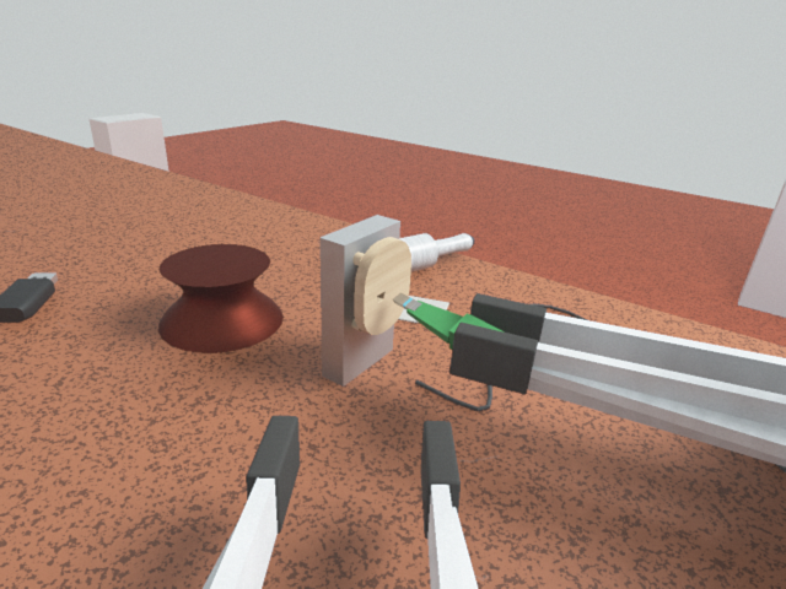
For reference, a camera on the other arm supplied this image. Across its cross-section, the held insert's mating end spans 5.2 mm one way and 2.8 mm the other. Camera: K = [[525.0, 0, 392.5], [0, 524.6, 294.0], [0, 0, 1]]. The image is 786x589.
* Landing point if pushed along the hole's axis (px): x=388, y=295
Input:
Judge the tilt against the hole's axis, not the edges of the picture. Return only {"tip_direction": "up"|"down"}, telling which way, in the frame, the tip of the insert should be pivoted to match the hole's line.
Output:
{"tip_direction": "down"}
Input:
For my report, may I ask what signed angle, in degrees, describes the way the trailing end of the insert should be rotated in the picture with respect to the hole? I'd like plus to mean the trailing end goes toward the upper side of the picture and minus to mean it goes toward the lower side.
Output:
+7°
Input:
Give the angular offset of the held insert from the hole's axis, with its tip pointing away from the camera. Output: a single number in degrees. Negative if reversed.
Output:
+2
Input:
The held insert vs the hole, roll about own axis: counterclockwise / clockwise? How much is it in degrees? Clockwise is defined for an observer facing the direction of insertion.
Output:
Hard to tell from this view: probably between 8 deg counterclockwise and 52 deg counterclockwise. I'd look again from closer, or from another side.
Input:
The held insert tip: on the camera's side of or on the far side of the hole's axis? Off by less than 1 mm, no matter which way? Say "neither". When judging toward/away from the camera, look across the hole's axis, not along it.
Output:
Far side
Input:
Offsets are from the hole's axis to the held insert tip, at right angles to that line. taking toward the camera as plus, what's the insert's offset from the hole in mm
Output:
-5 mm
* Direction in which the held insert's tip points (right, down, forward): [-0.76, -0.40, 0.51]
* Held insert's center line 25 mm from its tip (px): x=446, y=325
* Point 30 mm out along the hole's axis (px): x=446, y=321
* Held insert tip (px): x=396, y=298
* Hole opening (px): x=381, y=297
